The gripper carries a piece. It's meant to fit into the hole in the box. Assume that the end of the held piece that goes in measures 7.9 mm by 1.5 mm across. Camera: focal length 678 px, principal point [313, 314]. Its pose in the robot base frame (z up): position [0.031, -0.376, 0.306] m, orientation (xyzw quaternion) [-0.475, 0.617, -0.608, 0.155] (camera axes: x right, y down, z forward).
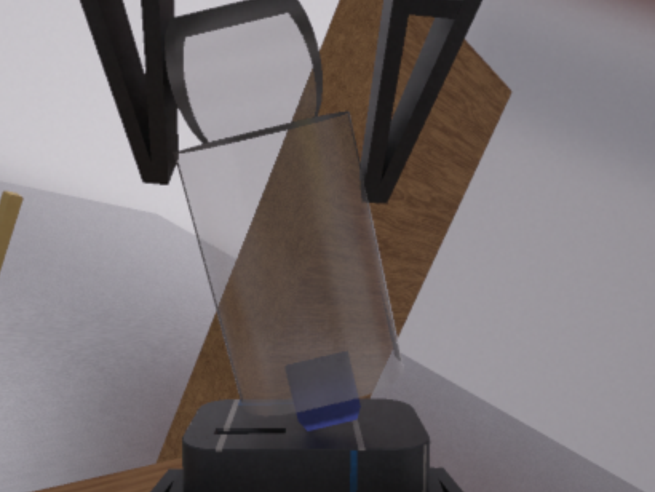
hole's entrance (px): [250, 431]
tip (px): [331, 423]
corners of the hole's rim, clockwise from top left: [218, 428], [283, 428], [282, 433], [216, 433]
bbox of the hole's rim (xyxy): [216, 428, 283, 433]
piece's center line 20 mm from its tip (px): [294, 269]
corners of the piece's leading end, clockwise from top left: [307, 427], [356, 416], [357, 419], [307, 431]
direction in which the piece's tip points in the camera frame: [0.23, 0.95, 0.22]
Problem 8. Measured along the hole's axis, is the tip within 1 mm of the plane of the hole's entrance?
yes
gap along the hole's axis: 0.9 mm
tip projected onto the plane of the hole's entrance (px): [331, 430]
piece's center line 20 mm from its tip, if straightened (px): [332, 263]
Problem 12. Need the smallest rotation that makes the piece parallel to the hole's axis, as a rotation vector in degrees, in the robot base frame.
[13, -3, -3]
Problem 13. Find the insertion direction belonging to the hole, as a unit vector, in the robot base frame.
[-0.29, -0.27, -0.92]
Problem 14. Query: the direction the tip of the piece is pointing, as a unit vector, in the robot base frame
[-0.32, -0.49, -0.81]
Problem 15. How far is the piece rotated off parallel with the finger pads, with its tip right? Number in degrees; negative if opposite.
18
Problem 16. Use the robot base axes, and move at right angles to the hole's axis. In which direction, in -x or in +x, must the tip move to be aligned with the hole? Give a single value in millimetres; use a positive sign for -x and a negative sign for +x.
-5.0
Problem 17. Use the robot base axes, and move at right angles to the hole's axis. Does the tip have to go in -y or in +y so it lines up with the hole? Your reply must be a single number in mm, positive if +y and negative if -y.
8.0
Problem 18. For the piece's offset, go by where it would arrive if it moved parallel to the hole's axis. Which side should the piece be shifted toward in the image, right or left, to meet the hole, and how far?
Left, 10.2 mm
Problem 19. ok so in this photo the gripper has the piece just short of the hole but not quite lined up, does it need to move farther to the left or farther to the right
farther to the left
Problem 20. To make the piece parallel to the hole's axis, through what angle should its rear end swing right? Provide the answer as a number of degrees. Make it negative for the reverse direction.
13
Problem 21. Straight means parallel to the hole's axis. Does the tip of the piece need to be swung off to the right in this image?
No.
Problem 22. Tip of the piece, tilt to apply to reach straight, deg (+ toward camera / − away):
5°
